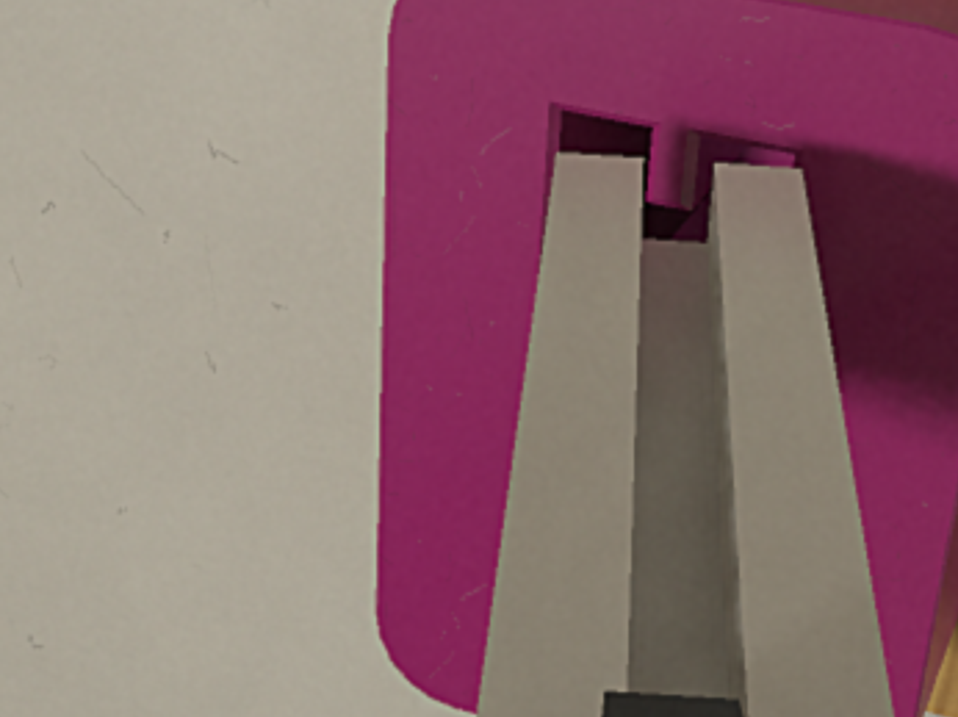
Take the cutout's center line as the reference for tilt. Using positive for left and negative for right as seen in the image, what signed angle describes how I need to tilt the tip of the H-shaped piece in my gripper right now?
-17.6°
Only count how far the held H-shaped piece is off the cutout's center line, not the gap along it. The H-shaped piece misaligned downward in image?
No
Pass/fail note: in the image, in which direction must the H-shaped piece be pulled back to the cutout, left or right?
Left
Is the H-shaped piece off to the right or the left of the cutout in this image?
The right
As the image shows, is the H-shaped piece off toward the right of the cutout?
Yes
